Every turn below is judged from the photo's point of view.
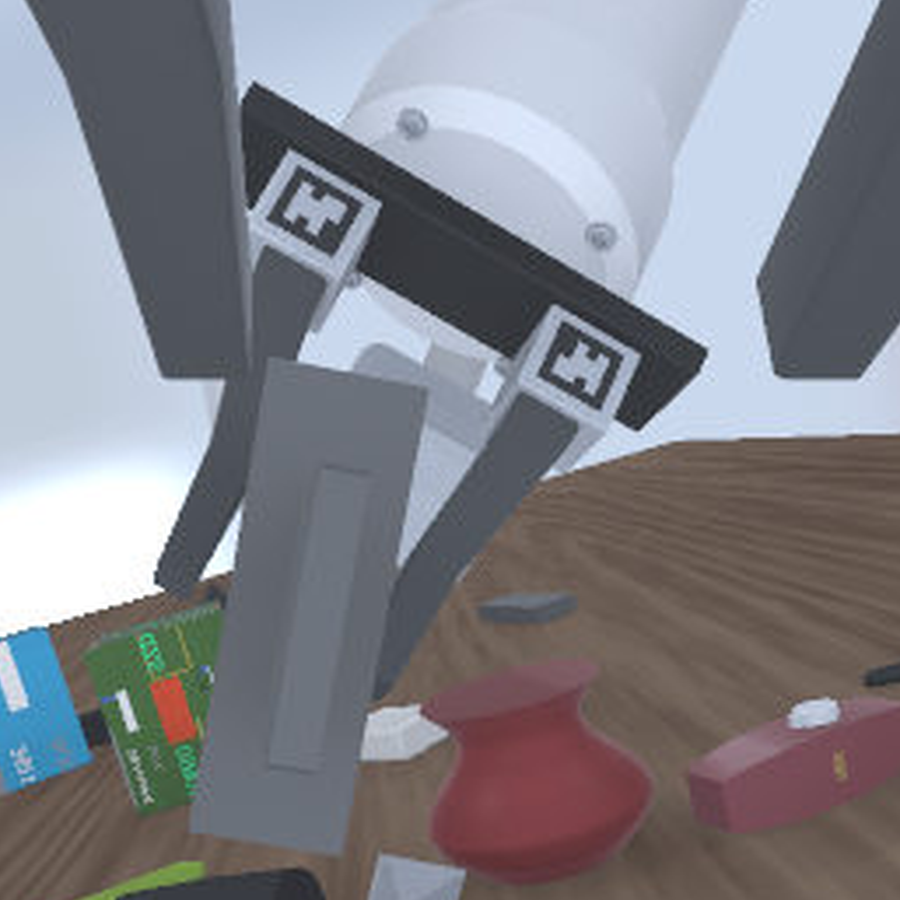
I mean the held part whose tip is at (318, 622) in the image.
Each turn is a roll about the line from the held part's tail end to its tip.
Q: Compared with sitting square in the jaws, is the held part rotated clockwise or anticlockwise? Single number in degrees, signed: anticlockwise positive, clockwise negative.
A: 18

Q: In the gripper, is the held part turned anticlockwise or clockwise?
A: anticlockwise

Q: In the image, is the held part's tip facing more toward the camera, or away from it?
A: toward
